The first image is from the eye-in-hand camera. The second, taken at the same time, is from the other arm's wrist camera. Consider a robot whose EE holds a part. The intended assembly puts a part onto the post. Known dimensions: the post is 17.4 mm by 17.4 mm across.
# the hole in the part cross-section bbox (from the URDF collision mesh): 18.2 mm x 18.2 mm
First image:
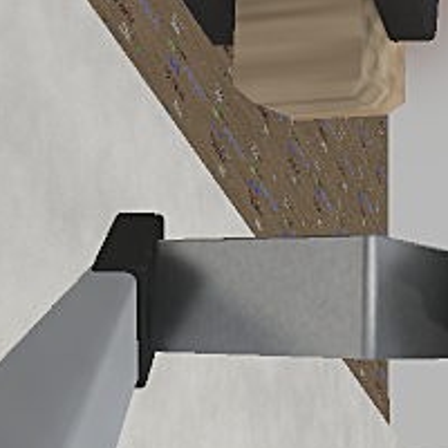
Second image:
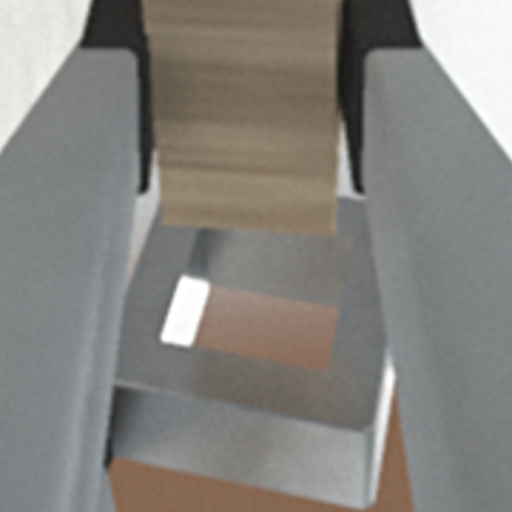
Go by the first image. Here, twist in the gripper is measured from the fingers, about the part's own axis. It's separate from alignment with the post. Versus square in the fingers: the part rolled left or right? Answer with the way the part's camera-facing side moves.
Left

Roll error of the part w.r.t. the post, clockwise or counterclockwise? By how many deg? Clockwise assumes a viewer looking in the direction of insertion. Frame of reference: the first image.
7 degrees counterclockwise

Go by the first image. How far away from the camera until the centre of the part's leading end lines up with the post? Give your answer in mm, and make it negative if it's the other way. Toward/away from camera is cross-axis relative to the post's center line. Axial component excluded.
0

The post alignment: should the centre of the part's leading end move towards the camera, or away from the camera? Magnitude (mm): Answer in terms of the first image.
0 mm
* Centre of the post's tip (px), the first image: (321, 108)
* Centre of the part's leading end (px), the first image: (320, 247)
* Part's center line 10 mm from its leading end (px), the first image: (318, 330)
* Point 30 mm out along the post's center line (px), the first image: (318, 348)
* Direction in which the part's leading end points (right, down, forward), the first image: [0.02, -0.96, 0.29]
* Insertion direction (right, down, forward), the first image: [0.01, -0.96, 0.27]
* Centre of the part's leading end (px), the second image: (261, 286)
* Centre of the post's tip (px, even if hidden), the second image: (257, 177)
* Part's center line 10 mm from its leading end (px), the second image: (263, 344)
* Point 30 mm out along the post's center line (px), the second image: (264, 357)
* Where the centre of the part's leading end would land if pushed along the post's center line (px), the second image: (257, 174)
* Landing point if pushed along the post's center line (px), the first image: (322, 109)
